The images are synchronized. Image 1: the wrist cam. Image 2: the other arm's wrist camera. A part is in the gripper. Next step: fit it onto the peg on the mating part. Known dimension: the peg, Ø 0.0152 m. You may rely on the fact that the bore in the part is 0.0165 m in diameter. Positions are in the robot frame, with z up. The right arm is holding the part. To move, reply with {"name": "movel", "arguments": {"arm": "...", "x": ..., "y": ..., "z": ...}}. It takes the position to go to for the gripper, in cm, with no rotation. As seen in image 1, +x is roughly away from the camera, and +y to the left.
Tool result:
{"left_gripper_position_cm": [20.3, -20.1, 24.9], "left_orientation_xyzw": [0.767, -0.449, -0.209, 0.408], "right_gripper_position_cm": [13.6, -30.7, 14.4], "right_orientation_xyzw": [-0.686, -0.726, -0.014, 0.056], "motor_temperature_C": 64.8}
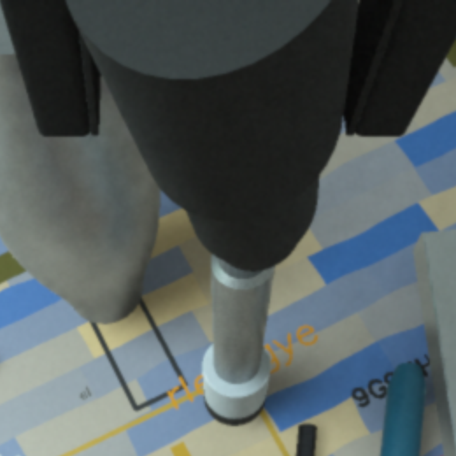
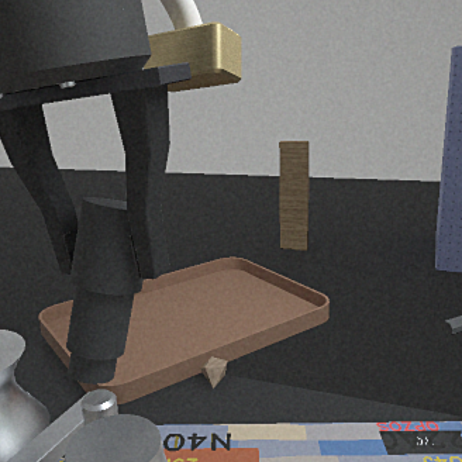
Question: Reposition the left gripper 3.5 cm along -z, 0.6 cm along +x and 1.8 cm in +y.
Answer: {"name": "movel", "arguments": {"arm": "left", "x": 20.9, "y": -18.3, "z": 21.4}}
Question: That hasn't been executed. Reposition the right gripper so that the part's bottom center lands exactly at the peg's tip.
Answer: {"name": "movel", "arguments": {"arm": "right", "x": 13.6, "y": -30.5, "z": 13.3}}
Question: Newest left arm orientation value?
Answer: [0.767, -0.449, -0.209, 0.408]
